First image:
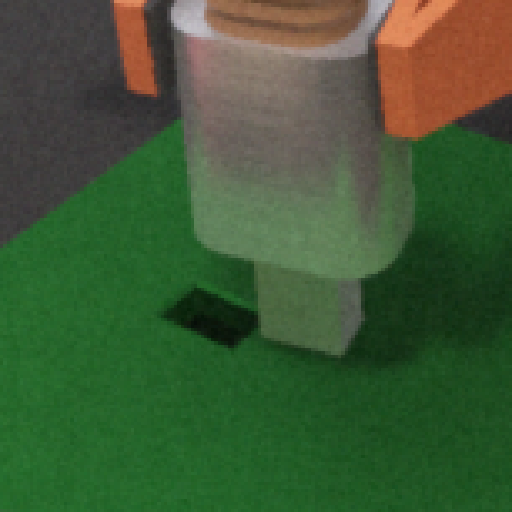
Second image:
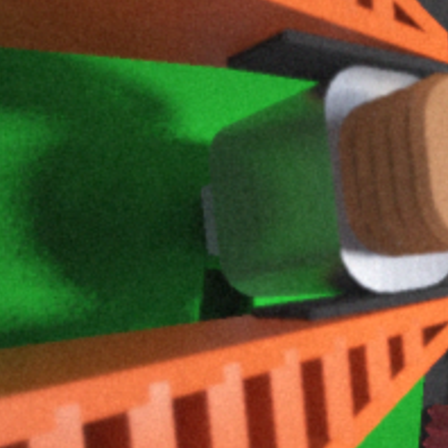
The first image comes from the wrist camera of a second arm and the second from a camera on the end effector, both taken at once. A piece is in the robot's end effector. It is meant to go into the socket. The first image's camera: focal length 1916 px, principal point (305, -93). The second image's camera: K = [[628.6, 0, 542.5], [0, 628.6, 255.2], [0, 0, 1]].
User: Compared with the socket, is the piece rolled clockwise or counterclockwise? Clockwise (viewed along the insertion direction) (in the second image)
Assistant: counterclockwise
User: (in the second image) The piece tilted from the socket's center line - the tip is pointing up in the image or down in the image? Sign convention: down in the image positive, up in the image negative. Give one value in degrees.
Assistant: 0.2
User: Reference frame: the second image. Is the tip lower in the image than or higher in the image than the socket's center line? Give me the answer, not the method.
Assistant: higher
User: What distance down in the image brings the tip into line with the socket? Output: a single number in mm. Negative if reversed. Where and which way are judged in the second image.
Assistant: 12.5
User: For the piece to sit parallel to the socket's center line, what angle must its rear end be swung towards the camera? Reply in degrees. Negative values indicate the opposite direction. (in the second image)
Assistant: 2.4
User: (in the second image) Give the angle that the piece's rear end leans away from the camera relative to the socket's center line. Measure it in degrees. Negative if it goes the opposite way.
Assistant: 2.4
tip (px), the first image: (312, 330)
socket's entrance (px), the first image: (213, 313)
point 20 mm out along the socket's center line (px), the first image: (200, 167)
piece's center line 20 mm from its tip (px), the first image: (300, 185)
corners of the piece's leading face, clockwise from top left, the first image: (284, 305), (360, 323), (341, 356), (264, 337)
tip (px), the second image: (224, 220)
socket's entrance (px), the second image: (227, 305)
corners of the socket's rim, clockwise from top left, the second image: (208, 267), (254, 273), (246, 341), (198, 339)
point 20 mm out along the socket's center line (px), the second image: (288, 304)
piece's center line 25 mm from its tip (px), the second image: (312, 199)
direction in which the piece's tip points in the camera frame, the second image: [-0.76, 0.07, 0.65]
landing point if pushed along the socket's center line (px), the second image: (221, 221)
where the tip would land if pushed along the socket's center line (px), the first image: (312, 339)
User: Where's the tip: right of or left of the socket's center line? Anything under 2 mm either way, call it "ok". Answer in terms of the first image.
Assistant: right
